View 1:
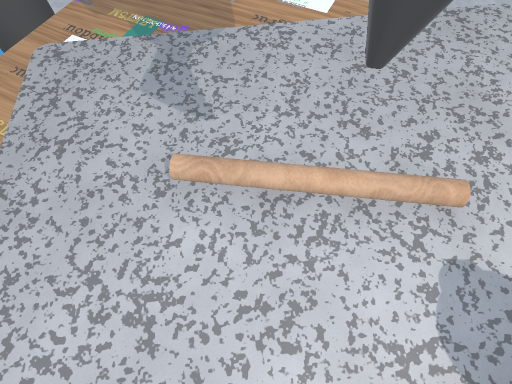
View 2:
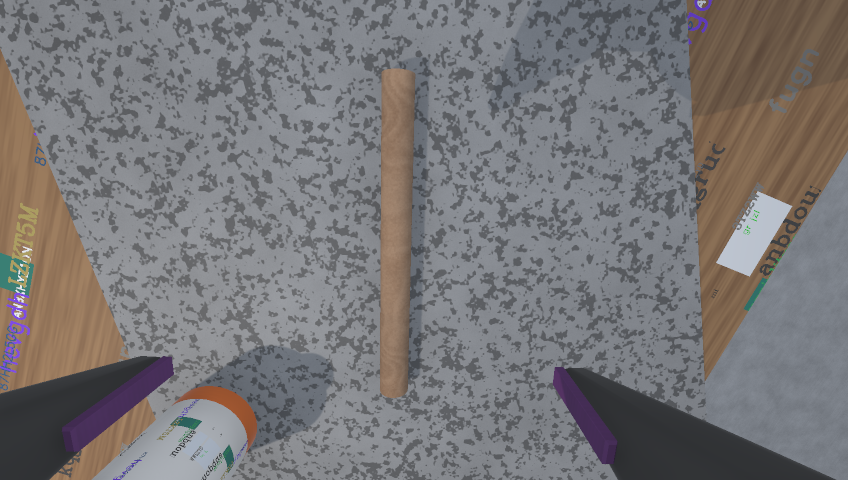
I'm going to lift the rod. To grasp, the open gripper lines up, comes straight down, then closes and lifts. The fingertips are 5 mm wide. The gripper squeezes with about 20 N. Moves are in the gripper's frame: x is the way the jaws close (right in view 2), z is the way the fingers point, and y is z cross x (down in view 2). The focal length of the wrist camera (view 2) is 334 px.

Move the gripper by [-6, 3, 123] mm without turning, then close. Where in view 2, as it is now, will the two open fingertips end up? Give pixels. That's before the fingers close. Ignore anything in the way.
[311, 255] and [466, 260]

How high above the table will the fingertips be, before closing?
32 mm

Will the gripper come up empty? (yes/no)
yes

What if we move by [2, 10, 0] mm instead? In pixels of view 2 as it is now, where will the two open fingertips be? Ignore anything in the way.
[186, 401] and [554, 410]

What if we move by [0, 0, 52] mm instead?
[267, 292] and [503, 299]

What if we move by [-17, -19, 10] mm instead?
[129, 278] and [483, 289]

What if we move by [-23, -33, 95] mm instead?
[257, 198] and [443, 204]

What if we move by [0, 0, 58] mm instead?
[274, 287] and [500, 293]

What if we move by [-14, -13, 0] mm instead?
[108, 314] and [500, 325]

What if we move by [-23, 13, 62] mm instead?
[226, 310] and [443, 317]
